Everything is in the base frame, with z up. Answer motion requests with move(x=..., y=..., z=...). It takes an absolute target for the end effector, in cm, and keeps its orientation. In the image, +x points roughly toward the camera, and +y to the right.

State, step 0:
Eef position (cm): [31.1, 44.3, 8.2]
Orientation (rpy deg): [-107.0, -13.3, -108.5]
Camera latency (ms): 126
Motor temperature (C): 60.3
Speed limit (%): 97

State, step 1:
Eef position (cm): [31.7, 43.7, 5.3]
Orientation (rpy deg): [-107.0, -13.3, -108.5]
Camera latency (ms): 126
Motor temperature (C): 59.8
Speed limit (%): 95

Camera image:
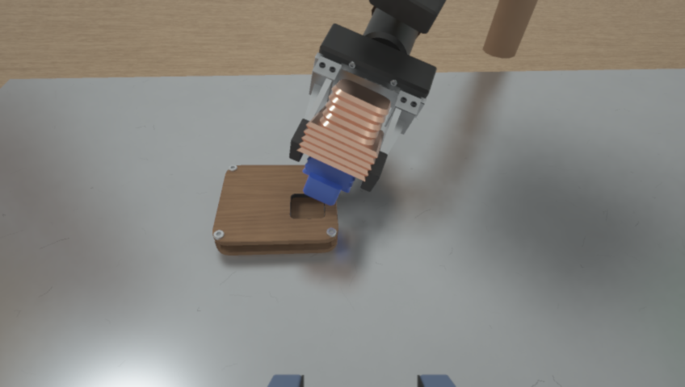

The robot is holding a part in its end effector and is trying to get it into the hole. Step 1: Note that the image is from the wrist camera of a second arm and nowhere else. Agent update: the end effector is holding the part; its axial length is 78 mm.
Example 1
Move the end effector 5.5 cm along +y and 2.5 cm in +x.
move(x=34.2, y=49.2, z=5.3)
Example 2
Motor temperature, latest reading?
59.8 C
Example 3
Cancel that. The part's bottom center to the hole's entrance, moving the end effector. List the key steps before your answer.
Now at [31.7, 43.7, 5.3]
Move by [0.3, -1.0, -1.1]
x: 31.7 + 0.3 = 32.0
y: 43.7 - 1.0 = 42.7
z: 5.3 - 1.1 = 4.2
Answer: move(x=32.0, y=42.7, z=4.2)
